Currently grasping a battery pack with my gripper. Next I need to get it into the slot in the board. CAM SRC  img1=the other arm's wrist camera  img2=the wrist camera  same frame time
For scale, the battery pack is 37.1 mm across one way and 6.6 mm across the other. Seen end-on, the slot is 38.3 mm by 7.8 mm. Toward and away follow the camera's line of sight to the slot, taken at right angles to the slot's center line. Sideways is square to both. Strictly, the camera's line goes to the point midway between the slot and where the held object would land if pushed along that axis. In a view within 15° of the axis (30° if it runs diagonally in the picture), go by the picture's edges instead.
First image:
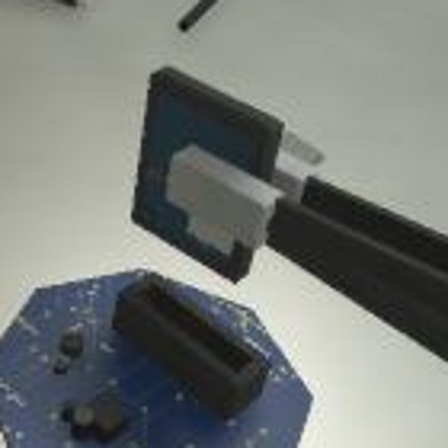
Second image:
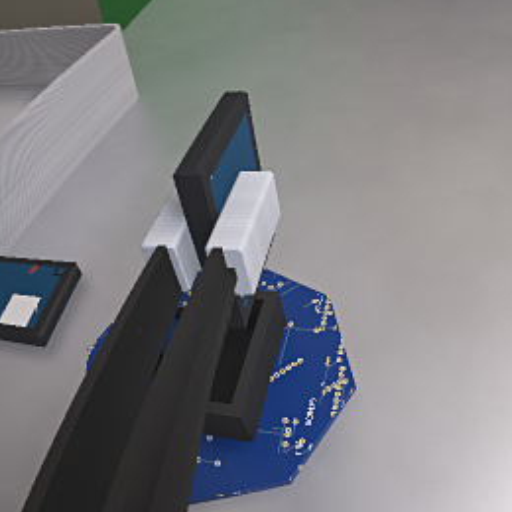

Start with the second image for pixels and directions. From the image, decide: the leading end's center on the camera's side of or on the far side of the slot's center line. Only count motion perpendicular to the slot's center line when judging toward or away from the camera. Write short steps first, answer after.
The second image: leading end at [250, 280], slot at [236, 347]
The first image: leading end at [187, 250], slot at [193, 325]
Let g be the gap along the axis, d the offset away from the second image's camera, and s the offset to the right in the second image
s ≈ 10.7 mm
In the second image it looks 15.9 mm out along the axis: 0.63 g + 0.78 d - 0.04 s = 15.9
In the first image it looks -7.0 mm across the axis (right is positive): -1.0 d - 0.02 s = -7.0
Solving: g = 17.5 mm, d = 6.8 mm
Answer: Far side

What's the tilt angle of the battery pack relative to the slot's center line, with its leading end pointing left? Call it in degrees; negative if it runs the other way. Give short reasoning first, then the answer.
Leading end at [250, 280]
50 mm back along its center line: [212, 126]
If it were straight, that would be at [208, 132]
The difference has a component of 5.7 px right
At about 4.26 px/mm, that's 5.7 / 4.26 = 1.3 mm
Its rear end leans asin(1.3 / 50) = 1° that way, so its leading end points left
Answer: 1

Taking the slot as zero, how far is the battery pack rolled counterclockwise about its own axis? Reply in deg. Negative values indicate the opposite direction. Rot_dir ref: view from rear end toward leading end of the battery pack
3

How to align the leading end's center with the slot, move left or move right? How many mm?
Left, 10.7 mm

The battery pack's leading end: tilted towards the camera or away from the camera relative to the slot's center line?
Towards

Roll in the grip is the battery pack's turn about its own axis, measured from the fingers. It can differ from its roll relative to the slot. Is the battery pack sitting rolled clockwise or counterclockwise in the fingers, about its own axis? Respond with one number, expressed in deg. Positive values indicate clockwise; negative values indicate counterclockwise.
0
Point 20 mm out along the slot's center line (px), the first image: [207, 274]
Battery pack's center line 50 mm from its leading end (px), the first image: [216, 94]
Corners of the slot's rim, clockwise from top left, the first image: [135, 293], [153, 282], [254, 359], [236, 372]
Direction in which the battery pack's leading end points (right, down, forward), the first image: [-0.08, 0.79, 0.61]
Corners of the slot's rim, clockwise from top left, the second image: [241, 297], [264, 299], [231, 404], [205, 400]
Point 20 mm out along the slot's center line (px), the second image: [218, 304]
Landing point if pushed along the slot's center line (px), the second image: [263, 319]
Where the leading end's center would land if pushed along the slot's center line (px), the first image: [176, 294]

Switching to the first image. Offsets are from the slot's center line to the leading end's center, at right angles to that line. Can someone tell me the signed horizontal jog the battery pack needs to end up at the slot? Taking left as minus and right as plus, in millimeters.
+6.8 mm
